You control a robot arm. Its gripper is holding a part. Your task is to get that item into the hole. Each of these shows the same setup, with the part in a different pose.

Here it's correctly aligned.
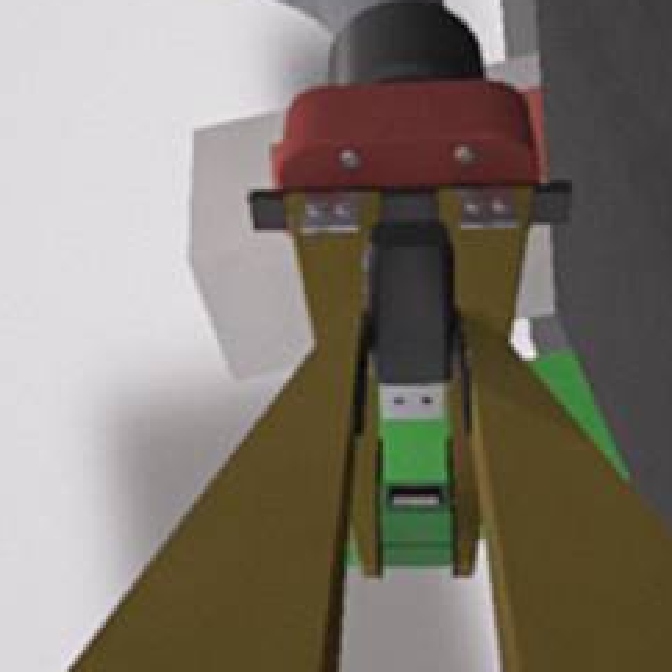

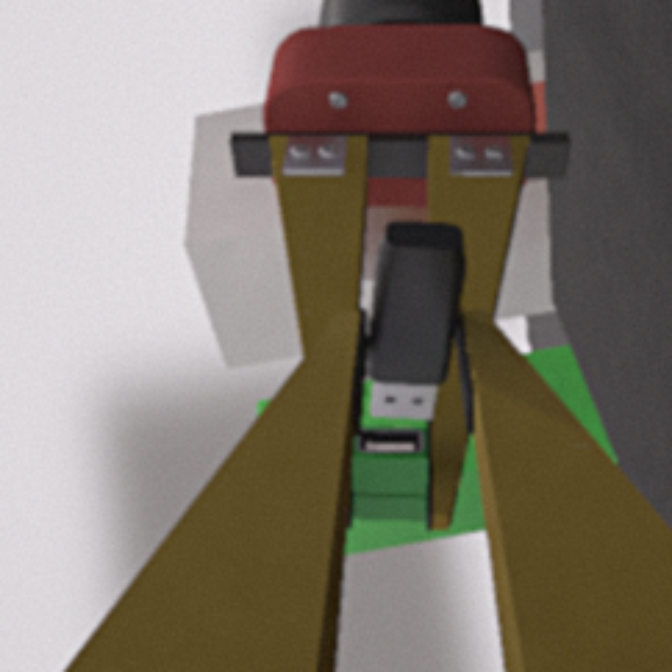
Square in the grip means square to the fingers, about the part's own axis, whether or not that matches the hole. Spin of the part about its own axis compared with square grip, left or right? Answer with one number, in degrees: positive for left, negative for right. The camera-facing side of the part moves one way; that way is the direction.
0
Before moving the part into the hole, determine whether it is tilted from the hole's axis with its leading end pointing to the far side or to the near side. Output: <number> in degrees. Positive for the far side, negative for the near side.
0
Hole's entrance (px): (389,440)

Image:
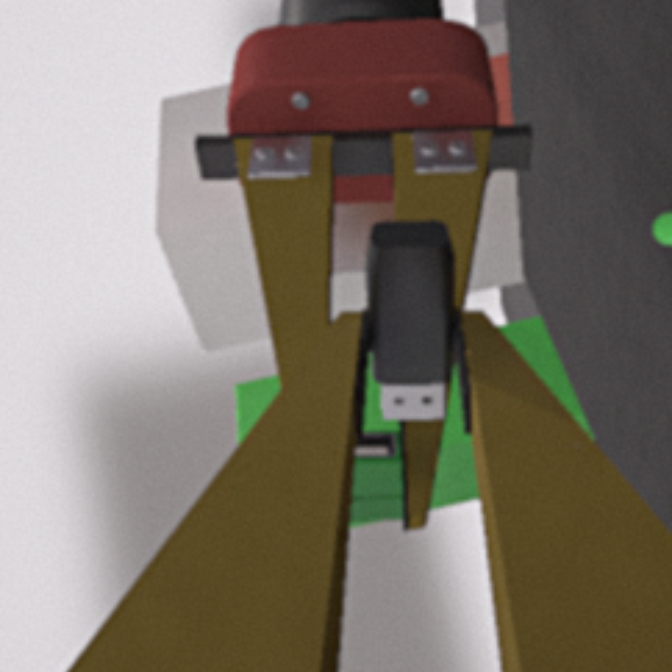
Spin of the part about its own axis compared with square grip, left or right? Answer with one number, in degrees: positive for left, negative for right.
0
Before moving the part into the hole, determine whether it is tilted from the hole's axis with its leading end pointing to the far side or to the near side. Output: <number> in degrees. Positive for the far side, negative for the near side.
-2
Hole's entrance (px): (363,445)

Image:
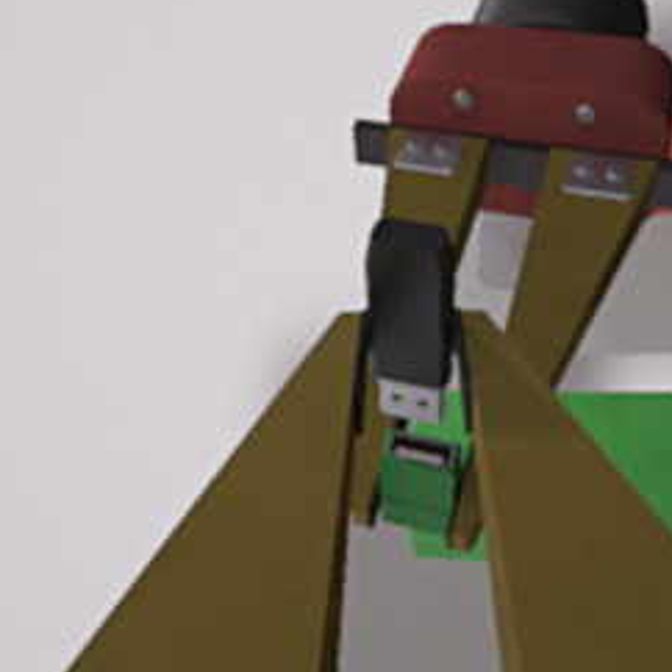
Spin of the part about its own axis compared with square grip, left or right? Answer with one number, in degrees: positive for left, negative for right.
17
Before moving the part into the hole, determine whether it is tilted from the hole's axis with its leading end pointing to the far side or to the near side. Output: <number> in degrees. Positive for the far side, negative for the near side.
0
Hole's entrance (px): (420,449)
